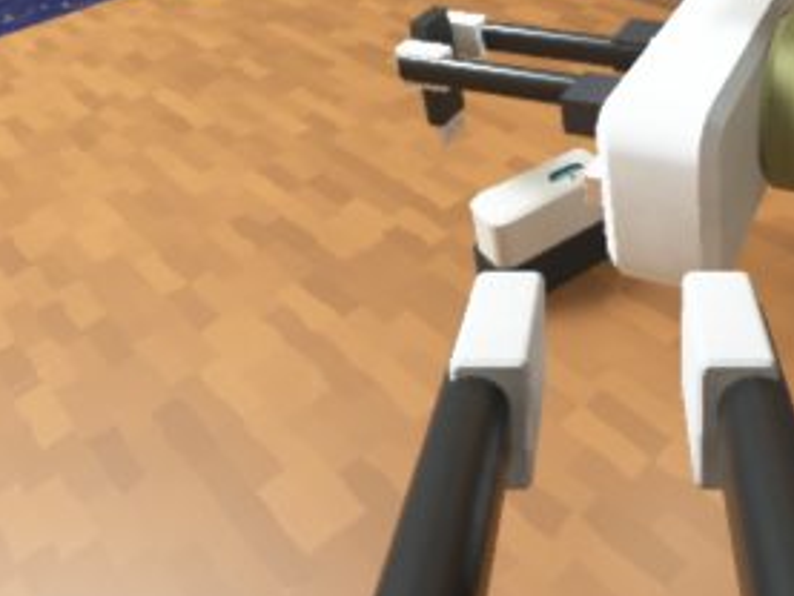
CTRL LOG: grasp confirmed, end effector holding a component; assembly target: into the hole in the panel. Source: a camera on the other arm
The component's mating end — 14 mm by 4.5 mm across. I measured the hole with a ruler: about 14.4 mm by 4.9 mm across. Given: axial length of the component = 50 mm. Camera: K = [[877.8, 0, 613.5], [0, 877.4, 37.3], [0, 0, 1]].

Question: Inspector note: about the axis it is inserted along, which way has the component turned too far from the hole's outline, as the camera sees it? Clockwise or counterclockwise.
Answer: counterclockwise

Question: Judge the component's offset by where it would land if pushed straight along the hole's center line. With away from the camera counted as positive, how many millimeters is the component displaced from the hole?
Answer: 10.5 mm

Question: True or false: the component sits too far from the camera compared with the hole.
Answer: True

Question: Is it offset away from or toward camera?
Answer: Away

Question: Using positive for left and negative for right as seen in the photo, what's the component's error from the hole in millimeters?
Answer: +40.4 mm
